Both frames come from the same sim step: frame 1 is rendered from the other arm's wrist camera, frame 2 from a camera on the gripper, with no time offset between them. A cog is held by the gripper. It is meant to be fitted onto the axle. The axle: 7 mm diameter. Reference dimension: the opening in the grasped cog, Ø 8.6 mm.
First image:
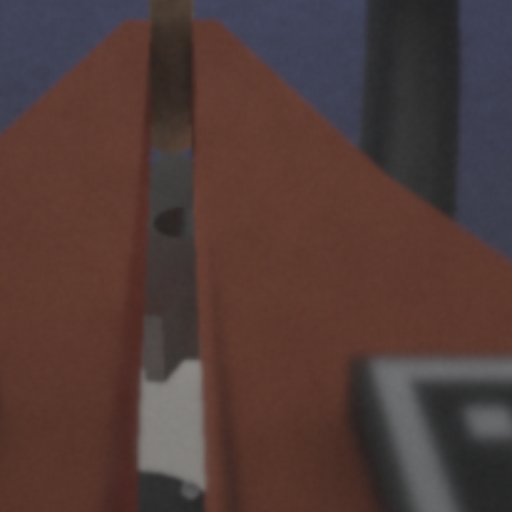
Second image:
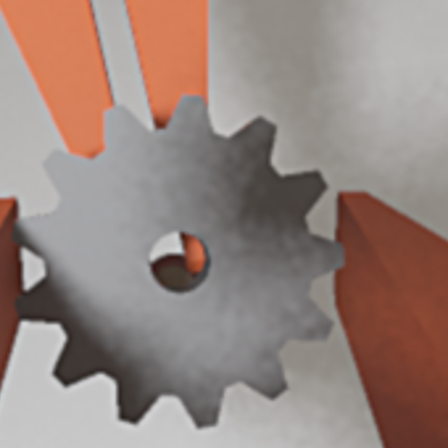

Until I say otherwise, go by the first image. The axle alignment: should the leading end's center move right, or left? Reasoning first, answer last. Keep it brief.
Leading end at [180, 222], axle at [171, 143]
Gap along the axis ≈ 11.9 mm
Pushed straight on, it lands at [180, 154]
Its miss has a component of 8.8 px right
Scale that way ≈ 6.24 px/mm
Offset = 8.8 / 6.24 = 1.4 mm
Answer: left

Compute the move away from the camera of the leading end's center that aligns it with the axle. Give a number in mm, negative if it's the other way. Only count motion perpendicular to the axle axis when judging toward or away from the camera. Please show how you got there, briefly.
Leading end at [180, 222], axle at [171, 143]
Gap along the axis ≈ 11.9 mm
Pushed straight on, it lands at [180, 154]
Its miss has a component of 11.5 px toward the camera
Scale that way ≈ 2.6 px/mm
Offset = 11.5 / 2.6 = 4.4 mm
Answer: 4.4

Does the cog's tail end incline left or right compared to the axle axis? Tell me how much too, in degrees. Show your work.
Leading end at [180, 222]
10 mm back along its center line: [182, 273]
If it were straight, that would be at [179, 276]
The difference has a component of 2.1 px right
At about 6.05 px/mm, that's 2.1 / 6.05 = 0.3 mm
Its tail end leans asin(0.3 / 10) = 2° that way, so its leading end points left
Answer: 2° right
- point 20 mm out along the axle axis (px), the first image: [171, 252]
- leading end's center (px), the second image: [175, 257]
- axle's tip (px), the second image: [173, 287]
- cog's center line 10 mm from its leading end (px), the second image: [179, 262]
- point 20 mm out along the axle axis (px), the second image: [172, 289]
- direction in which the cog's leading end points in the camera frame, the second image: [-0.09, -0.02, 1.00]
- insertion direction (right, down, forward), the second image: [-0.03, 0.06, 1.00]
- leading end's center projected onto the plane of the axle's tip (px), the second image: [175, 259]

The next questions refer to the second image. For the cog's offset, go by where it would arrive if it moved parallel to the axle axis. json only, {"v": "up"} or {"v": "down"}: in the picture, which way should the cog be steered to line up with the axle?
{"v": "down"}

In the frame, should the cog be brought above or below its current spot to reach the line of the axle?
Below
